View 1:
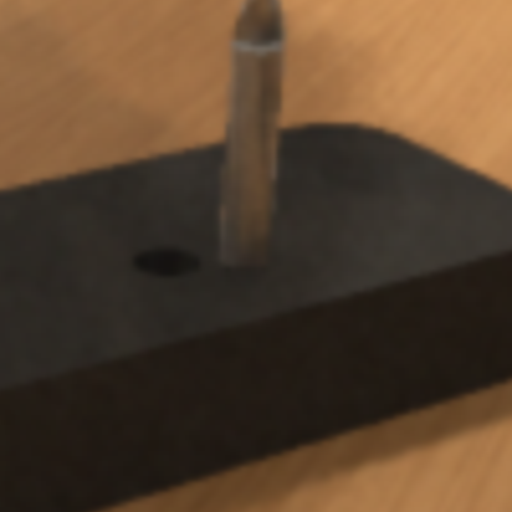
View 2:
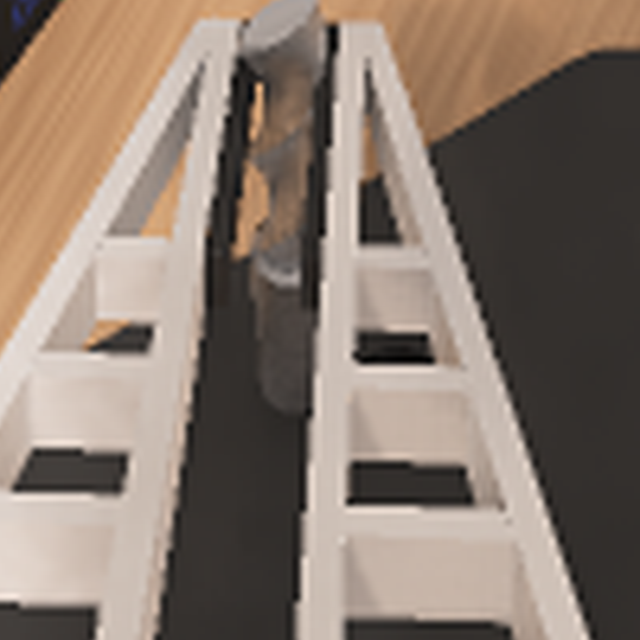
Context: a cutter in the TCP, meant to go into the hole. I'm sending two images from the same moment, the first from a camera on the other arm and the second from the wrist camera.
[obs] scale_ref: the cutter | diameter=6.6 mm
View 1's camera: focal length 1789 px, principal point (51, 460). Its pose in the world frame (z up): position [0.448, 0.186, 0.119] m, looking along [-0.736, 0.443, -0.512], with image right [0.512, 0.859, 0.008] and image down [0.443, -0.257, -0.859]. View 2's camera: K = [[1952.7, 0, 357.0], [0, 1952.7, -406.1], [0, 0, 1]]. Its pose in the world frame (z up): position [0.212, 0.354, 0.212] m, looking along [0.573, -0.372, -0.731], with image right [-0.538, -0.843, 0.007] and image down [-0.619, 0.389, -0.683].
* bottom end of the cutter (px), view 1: (243, 263)
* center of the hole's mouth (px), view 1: (167, 262)
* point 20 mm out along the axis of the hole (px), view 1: (173, 117)
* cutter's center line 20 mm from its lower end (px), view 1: (253, 118)
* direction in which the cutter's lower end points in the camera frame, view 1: [-0.01, 0.86, 0.51]
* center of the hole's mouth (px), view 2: (397, 390)
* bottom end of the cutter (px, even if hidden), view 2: (294, 381)
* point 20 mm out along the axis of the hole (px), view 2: (402, 304)
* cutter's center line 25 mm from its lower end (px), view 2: (290, 270)
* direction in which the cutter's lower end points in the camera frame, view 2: [-0.01, 0.68, 0.73]
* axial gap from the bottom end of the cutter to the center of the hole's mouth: 0.3 mm
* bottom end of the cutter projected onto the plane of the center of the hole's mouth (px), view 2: (294, 382)
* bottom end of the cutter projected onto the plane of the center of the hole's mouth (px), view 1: (243, 266)

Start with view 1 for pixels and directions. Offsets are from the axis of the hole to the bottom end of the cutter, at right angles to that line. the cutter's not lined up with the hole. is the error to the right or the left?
to the right

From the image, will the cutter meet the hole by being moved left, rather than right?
Yes

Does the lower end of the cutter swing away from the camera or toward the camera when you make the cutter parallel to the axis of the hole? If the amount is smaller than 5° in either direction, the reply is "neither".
neither

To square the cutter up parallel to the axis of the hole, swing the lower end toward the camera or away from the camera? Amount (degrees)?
0°

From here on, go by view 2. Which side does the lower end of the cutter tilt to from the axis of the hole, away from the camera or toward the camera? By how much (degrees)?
0°
